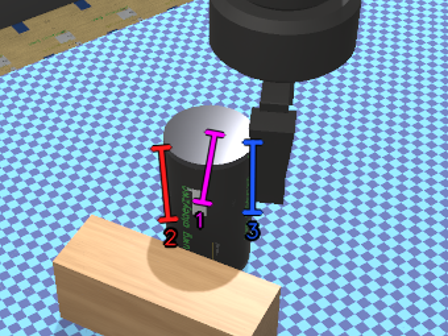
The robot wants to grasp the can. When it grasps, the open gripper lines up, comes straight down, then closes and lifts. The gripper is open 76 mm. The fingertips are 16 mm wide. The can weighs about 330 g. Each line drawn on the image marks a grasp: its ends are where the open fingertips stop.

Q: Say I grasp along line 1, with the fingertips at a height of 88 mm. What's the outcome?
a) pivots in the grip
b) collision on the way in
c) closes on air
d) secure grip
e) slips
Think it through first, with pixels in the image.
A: Open fingertips: (202, 202) and (214, 133)
Way in: clear.
The fingers overlap it by 34 mm from their tips.
Width at the pads: 65 mm
Once gripped, the pads press on it head-on.
Weight: about 330 g
Center of mass: (208, 195), 0 mm horizontally from the middle of where it's gripped
The pads can hold that.
Answer: d
